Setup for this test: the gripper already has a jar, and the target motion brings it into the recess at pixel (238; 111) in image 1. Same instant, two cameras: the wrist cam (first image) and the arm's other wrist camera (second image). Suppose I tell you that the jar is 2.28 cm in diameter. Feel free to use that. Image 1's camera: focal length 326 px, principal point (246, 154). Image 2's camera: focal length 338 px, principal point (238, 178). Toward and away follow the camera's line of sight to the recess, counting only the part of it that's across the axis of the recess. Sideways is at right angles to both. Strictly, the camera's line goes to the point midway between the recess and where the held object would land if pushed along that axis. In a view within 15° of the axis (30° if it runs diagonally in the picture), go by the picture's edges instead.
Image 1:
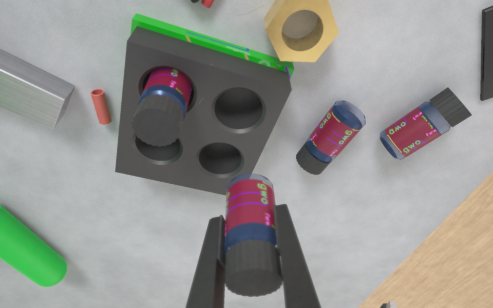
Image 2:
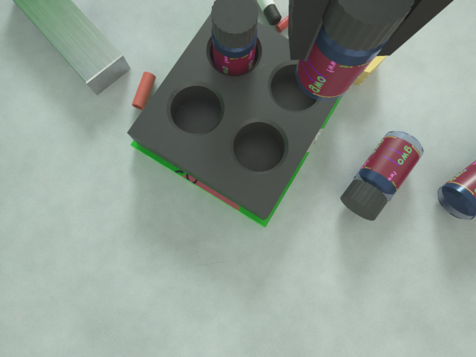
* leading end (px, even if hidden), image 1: (249, 187)
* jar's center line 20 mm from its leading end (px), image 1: (251, 220)
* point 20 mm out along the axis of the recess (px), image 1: (238, 133)
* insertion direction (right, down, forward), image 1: [-0.01, -0.66, 0.75]
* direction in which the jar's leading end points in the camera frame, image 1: [-0.02, -0.66, 0.75]
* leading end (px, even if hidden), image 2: (322, 76)
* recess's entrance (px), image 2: (296, 85)
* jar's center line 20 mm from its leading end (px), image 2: (338, 49)
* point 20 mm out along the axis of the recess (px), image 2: (304, 66)
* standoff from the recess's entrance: 42.3 mm
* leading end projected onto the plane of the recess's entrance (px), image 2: (301, 115)
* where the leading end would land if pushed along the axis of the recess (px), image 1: (248, 133)

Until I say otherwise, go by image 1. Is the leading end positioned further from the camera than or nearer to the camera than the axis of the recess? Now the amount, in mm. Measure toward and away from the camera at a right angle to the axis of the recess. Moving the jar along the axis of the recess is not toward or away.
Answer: further, 15.6 mm

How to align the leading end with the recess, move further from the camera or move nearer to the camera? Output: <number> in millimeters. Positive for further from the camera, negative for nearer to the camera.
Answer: -15.6

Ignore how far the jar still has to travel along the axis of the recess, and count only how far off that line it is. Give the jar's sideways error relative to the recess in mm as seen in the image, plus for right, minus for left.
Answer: +5.8 mm

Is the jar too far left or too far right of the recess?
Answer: right

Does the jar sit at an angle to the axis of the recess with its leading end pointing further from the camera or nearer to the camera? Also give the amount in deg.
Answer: 0°

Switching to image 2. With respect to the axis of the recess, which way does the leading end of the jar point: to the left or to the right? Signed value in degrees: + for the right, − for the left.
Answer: -1
